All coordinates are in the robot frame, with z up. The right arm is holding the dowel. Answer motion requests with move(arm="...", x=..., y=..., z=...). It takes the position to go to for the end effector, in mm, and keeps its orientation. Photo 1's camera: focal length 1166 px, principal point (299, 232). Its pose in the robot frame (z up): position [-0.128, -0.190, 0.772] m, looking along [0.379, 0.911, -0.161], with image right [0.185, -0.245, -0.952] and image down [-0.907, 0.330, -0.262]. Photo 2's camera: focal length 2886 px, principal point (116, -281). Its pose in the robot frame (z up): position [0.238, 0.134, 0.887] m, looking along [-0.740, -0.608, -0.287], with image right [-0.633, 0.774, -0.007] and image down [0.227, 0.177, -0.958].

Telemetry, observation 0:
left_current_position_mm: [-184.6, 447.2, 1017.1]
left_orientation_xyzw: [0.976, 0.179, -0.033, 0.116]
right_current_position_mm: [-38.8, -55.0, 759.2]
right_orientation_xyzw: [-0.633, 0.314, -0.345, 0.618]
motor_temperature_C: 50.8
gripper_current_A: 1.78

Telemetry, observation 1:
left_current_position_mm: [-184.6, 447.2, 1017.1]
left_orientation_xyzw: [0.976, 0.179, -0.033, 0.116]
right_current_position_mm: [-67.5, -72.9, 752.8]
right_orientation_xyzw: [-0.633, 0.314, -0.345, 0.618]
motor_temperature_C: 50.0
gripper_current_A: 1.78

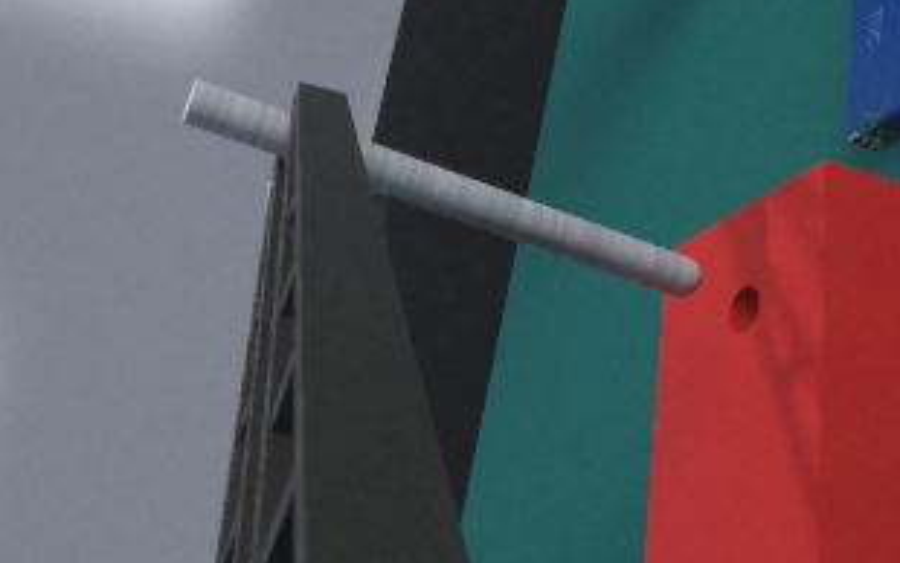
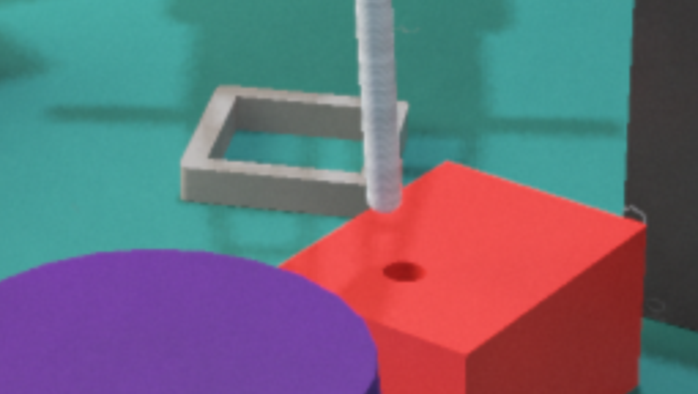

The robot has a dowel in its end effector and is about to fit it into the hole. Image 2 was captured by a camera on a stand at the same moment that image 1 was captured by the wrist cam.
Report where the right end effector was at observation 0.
[-38.8, -55.0, 759.2]

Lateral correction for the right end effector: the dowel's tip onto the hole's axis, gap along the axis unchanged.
move(arm="right", x=-67.7, y=-69.6, z=752.8)

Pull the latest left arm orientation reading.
[0.976, 0.179, -0.033, 0.116]

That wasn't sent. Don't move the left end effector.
move(arm="left", x=-184.6, y=447.2, z=1017.1)
